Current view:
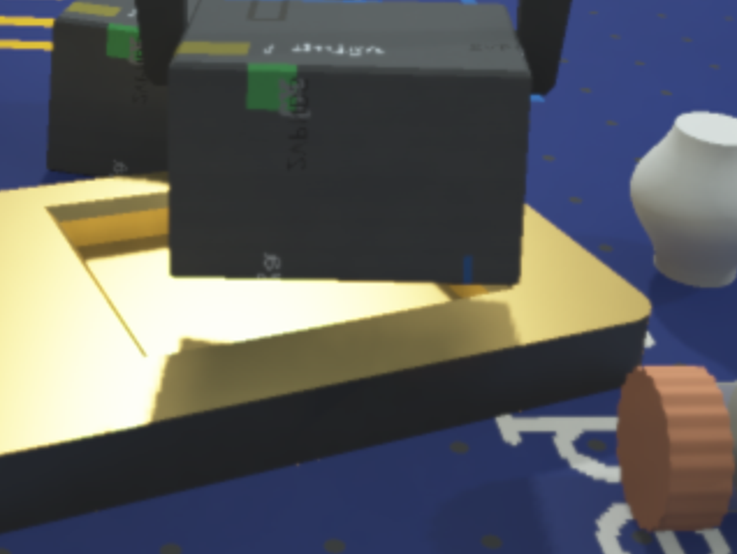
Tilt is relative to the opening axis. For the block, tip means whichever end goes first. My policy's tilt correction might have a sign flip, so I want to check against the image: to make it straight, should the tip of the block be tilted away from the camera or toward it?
The tip should be tilted away from the camera.
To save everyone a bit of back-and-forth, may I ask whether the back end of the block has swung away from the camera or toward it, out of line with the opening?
Away
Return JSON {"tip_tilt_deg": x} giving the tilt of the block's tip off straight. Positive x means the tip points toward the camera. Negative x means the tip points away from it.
{"tip_tilt_deg": 2.9}
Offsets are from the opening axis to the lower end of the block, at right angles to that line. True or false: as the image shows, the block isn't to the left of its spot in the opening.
True
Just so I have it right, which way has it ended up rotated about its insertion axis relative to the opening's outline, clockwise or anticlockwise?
Clockwise
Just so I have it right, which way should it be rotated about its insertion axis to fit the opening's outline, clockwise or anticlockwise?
Anticlockwise
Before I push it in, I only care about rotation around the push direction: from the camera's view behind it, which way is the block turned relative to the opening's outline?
Clockwise
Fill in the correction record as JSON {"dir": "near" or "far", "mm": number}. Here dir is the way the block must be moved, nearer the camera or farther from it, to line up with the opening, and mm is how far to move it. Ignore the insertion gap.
{"dir": "far", "mm": 12.7}
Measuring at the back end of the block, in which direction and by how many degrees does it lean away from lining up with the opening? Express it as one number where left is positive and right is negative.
+3.7°
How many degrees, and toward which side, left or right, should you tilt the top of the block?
3.7 degrees, right
